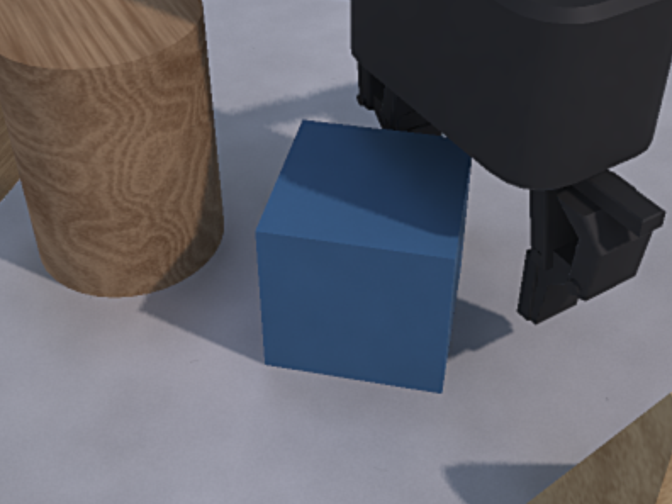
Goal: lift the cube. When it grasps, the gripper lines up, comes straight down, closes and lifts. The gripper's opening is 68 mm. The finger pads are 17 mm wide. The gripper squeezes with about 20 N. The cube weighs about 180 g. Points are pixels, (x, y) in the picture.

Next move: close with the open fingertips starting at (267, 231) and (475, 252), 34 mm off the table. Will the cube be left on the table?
No
